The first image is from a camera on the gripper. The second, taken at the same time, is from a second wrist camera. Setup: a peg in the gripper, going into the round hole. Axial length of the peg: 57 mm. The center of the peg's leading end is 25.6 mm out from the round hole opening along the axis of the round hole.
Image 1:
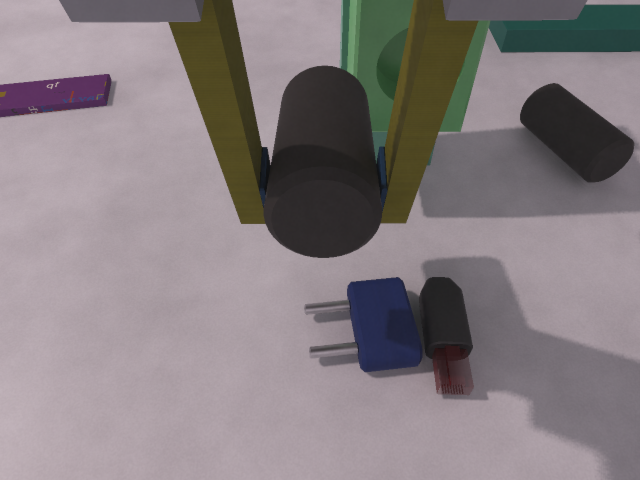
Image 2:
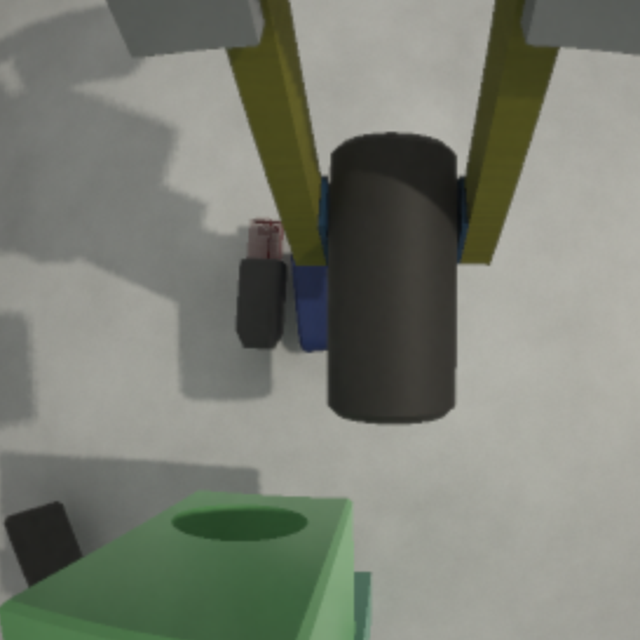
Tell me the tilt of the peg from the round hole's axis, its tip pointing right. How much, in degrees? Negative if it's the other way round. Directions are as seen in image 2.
0.3
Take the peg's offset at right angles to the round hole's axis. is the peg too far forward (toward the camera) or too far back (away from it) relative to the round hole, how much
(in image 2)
too far forward, 6.3 mm
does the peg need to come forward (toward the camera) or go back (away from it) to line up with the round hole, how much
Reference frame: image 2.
back, 6.3 mm
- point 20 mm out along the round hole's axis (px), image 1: (428,99)
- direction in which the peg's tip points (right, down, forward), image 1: [0.02, -0.68, 0.73]
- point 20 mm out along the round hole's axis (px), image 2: (237,434)
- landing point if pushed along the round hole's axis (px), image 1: (324,64)
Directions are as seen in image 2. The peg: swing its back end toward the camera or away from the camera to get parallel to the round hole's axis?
away
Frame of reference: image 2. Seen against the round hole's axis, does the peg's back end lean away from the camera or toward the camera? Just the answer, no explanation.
toward
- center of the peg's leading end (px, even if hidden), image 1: (324,105)
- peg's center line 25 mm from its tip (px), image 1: (323,147)
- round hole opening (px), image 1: (420,67)
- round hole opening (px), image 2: (239,520)
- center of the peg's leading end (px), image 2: (391,412)
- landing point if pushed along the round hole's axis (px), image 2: (391,528)
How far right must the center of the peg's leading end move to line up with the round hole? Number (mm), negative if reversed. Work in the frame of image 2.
-33.4
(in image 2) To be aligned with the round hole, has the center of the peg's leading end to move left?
yes
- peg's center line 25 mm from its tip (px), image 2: (392,295)
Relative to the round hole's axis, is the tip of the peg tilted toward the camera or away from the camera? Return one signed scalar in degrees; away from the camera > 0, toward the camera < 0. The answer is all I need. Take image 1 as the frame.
6.5
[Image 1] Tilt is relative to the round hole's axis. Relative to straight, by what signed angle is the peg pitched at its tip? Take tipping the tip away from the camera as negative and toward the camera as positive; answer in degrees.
-6.5°
